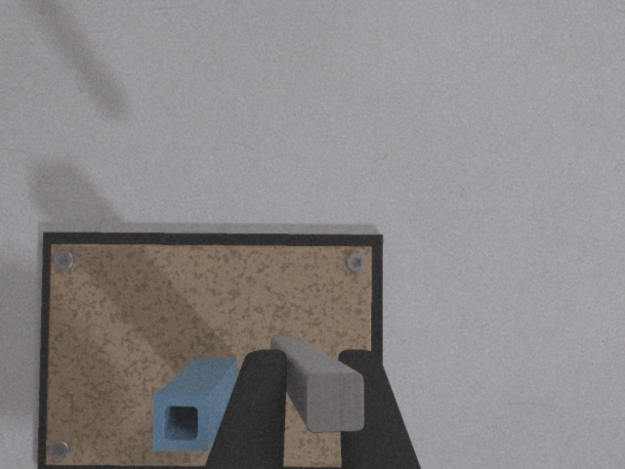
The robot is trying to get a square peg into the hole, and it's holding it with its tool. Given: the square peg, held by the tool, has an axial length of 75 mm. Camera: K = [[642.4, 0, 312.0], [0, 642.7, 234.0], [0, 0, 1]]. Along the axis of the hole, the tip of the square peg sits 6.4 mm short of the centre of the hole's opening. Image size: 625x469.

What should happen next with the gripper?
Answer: Swing the square peg's tail end 7.1 deg left and 3.3 deg down in the image, pivoting on its tip. Move the square peg 26 mm left and 18 mm down in the image. Then slide it straight in.
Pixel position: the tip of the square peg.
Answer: (285, 351)
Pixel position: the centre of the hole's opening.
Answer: (180, 423)
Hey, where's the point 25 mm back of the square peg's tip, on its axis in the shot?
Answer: (296, 362)
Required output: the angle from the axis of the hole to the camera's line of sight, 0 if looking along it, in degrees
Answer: 17.9 deg
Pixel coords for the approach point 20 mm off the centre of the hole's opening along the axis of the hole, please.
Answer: (161, 446)
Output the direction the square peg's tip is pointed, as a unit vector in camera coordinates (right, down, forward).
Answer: [-0.12, 0.10, 0.99]
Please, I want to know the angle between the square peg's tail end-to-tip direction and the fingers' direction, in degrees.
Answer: 46.0 deg
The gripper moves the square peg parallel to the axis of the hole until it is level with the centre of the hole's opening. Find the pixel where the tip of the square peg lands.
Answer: (286, 348)
